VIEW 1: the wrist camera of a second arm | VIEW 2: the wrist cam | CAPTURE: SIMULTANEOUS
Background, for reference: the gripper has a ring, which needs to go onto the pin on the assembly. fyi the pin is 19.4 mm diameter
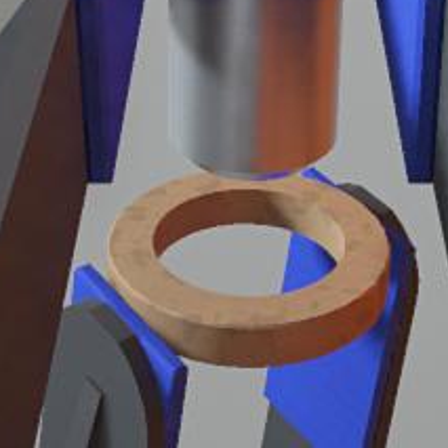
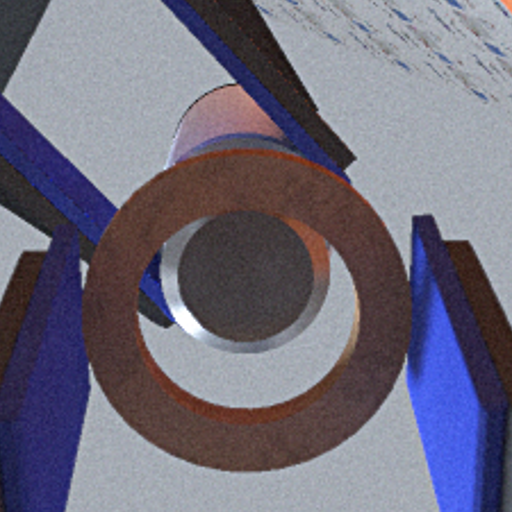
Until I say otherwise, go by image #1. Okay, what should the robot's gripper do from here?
It's lined up and straight, so guide it straight on.
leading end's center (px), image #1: (248, 238)
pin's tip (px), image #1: (252, 146)
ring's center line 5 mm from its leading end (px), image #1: (247, 275)
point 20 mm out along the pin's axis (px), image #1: (248, 298)
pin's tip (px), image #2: (245, 277)
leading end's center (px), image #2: (246, 306)
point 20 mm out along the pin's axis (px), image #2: (246, 326)
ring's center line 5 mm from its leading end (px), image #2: (246, 319)
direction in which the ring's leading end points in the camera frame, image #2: [0.02, -0.28, 0.96]
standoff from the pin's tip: 12 mm
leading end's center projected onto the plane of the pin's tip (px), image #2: (245, 278)
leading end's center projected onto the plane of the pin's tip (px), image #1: (251, 146)
